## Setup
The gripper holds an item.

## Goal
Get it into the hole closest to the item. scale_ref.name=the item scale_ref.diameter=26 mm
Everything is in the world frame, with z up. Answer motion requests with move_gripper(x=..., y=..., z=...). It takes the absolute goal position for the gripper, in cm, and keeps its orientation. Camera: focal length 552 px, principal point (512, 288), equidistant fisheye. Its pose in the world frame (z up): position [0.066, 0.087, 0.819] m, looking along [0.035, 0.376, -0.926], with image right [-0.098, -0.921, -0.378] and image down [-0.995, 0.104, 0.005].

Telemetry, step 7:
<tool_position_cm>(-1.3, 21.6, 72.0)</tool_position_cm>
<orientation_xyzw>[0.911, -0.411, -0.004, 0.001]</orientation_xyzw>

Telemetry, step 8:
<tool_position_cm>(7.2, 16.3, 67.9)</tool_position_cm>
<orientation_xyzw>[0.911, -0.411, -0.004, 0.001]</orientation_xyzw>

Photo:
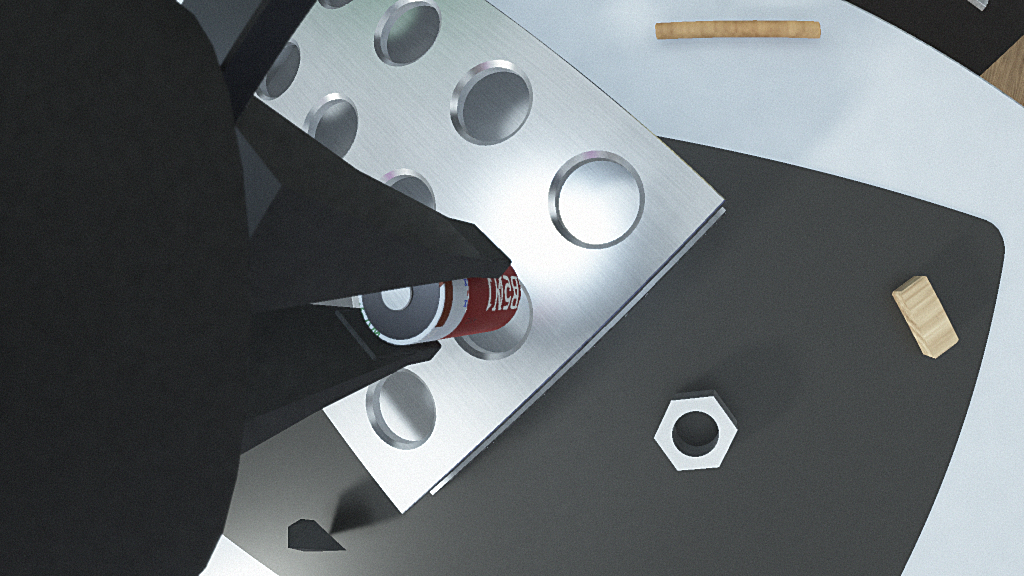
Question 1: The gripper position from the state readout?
(7.2, 16.3, 67.9)

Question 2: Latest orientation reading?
[0.911, -0.411, -0.004, 0.001]

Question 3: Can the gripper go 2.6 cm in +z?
move_gripper(x=7.2, y=16.3, z=70.5)

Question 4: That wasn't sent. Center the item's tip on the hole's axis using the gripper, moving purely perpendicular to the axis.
move_gripper(x=6.5, y=16.6, z=67.9)
